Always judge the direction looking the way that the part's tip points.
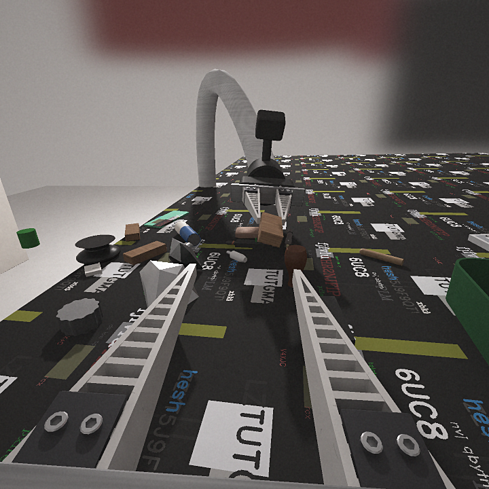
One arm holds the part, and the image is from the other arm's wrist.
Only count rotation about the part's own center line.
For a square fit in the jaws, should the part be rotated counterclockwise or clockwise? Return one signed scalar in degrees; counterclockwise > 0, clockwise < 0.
-12
